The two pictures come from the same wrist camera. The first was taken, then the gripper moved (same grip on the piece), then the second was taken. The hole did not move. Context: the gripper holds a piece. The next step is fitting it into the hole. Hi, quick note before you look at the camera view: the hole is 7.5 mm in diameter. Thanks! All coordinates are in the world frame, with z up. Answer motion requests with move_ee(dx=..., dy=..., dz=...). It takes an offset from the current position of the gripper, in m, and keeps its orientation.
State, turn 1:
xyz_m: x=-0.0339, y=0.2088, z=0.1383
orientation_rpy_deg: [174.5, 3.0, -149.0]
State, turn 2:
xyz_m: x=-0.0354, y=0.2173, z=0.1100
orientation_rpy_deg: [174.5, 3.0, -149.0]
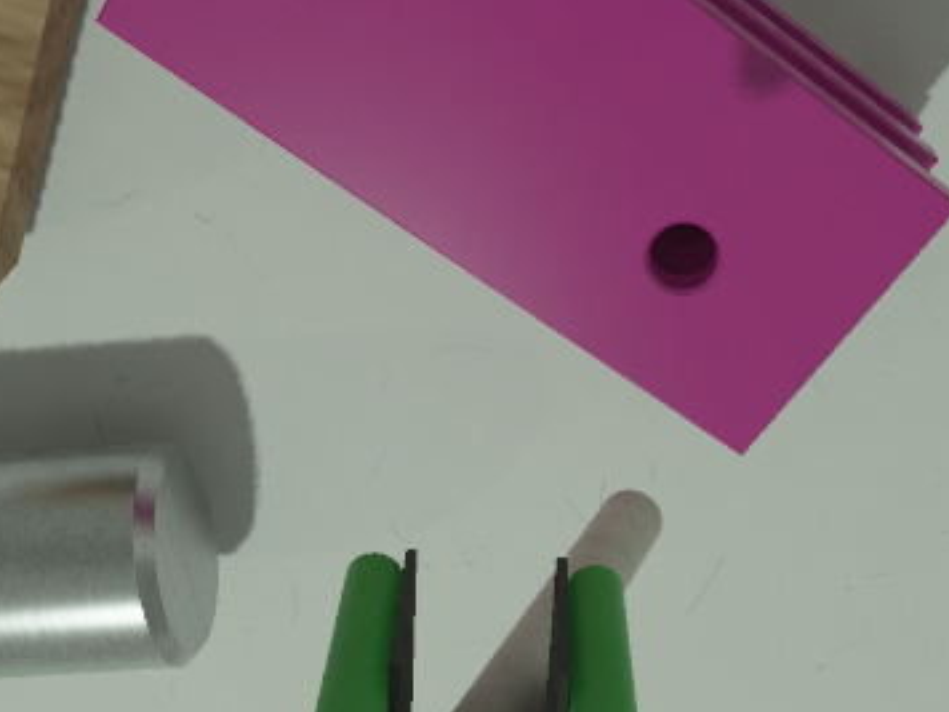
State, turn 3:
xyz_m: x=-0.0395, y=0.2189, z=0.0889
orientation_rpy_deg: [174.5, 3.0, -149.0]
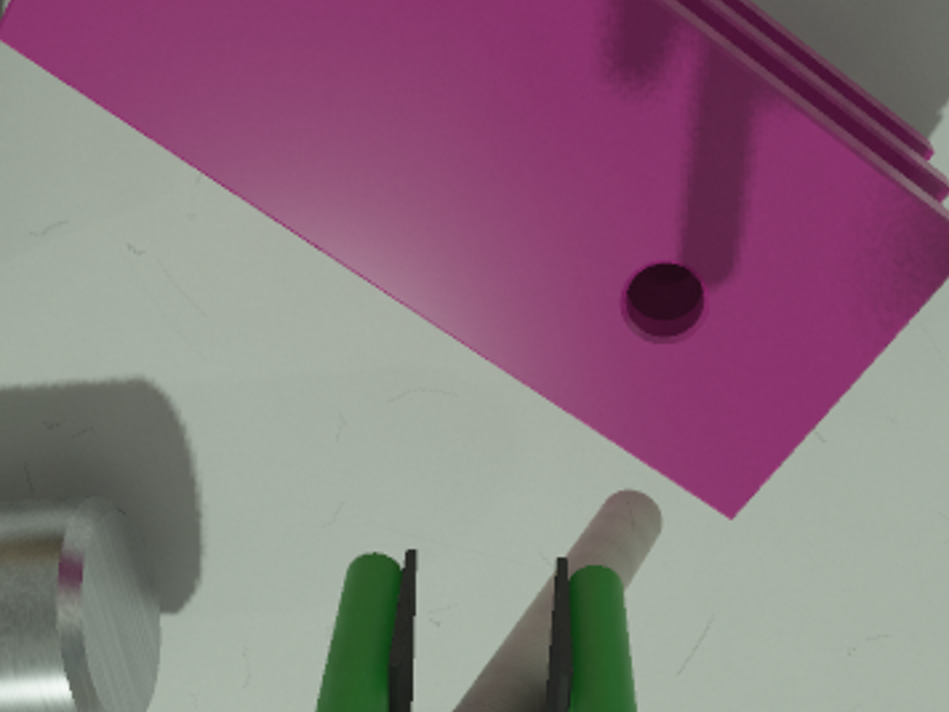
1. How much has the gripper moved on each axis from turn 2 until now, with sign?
x=-0.0041, y=0.0016, z=-0.0211
